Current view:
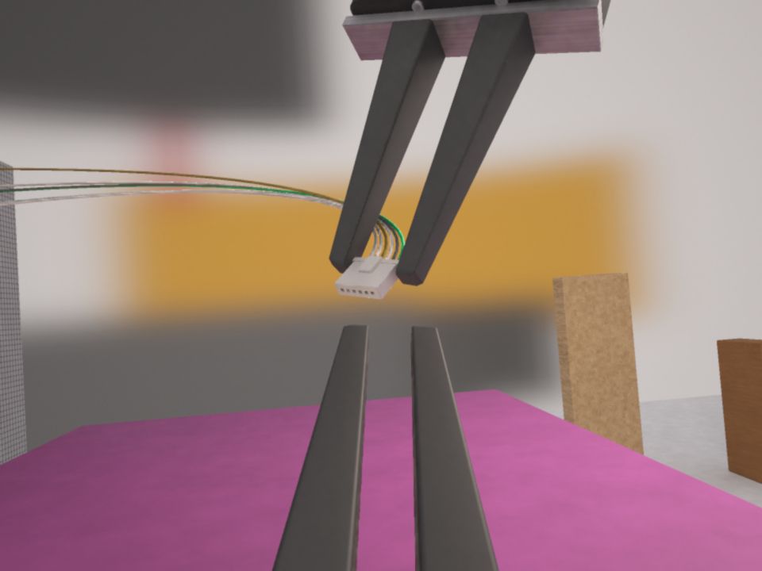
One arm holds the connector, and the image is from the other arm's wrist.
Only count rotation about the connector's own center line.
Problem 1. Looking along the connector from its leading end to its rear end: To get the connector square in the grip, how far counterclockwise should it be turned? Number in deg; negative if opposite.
-8
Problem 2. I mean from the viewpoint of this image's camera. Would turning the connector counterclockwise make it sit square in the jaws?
No
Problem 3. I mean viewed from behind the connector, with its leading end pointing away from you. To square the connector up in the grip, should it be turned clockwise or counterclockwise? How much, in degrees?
Counterclockwise, 8 degrees
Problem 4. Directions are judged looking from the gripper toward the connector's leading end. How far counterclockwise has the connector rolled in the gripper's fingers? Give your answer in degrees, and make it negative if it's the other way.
-8
